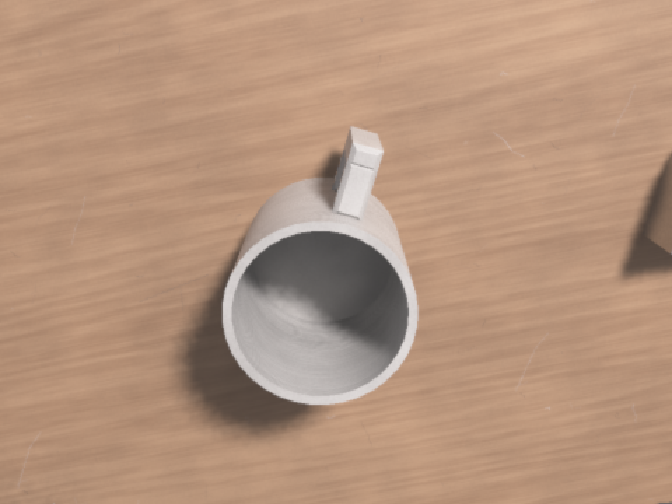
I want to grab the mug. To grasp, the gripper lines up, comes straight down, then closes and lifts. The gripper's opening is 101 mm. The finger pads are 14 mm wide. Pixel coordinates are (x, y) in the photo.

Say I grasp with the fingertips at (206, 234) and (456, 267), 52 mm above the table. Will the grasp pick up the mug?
Yes.
